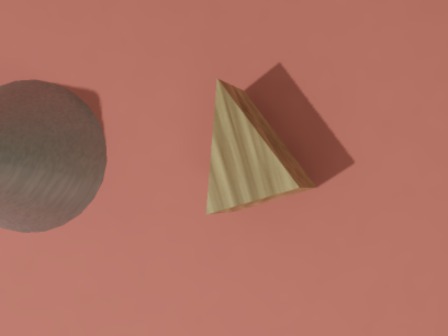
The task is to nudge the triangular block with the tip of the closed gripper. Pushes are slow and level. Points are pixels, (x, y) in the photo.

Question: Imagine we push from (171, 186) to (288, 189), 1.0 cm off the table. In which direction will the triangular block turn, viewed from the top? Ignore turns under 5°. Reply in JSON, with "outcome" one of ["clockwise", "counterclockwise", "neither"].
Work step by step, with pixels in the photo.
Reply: In the photo, it goes mostly right.
The center of mass is at (253, 161).
The push's line passes below the center of mass.
Pushing right, below the center of mass, turns it counterclockwise.
Answer: {"outcome": "counterclockwise"}
